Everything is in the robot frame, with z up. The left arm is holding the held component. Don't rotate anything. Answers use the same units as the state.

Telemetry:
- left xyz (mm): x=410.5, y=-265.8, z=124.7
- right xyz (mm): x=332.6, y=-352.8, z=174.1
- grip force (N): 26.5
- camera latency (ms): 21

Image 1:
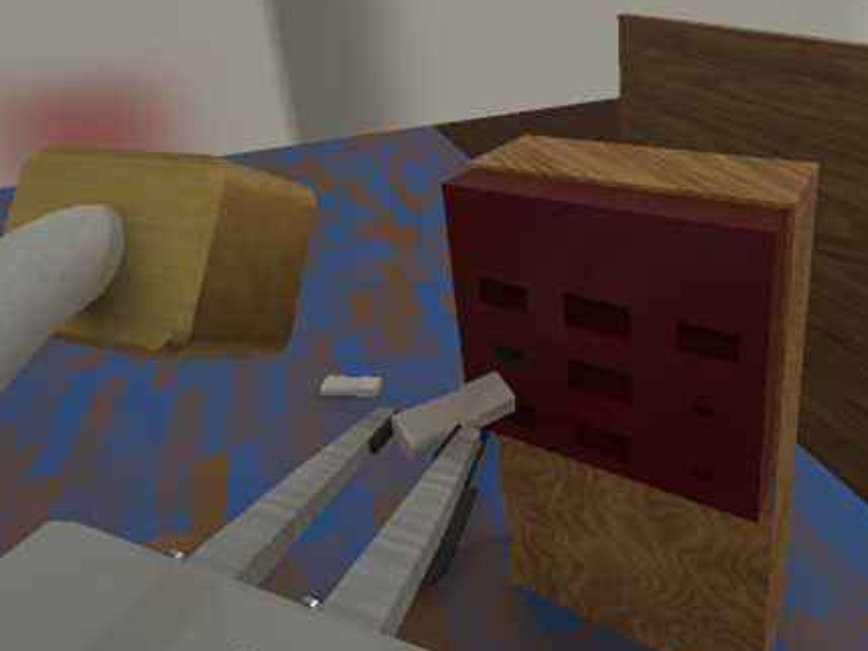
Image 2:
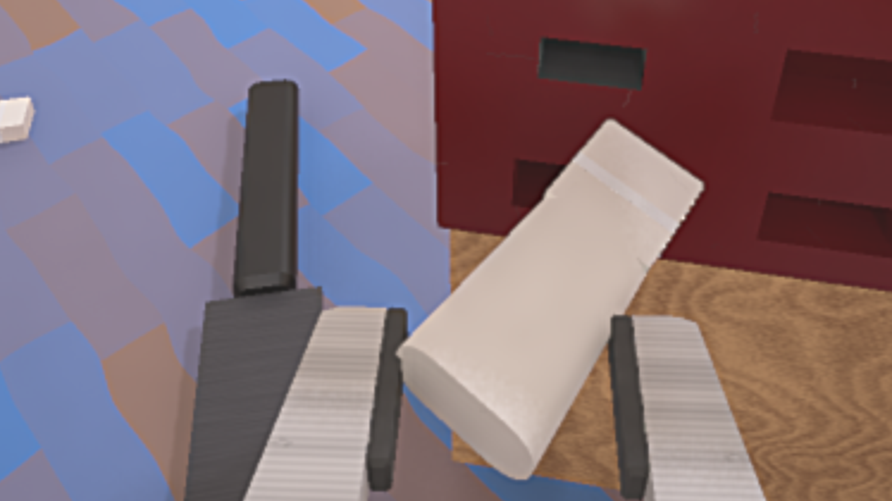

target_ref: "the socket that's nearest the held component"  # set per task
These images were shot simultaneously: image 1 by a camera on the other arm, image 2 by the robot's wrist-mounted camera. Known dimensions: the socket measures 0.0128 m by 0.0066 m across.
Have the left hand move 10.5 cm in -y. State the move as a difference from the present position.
x=0.0, y=-105.0, z=0.0
